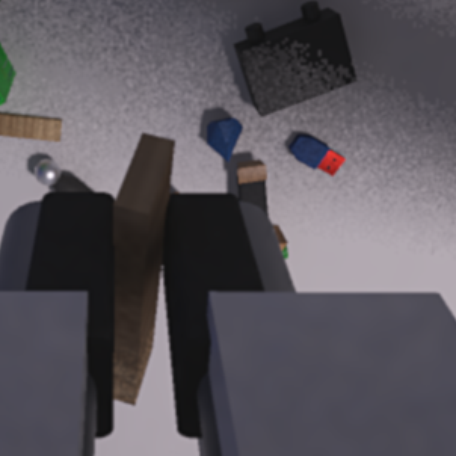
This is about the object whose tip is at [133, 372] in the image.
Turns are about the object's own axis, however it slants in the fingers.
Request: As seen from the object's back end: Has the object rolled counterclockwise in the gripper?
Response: No
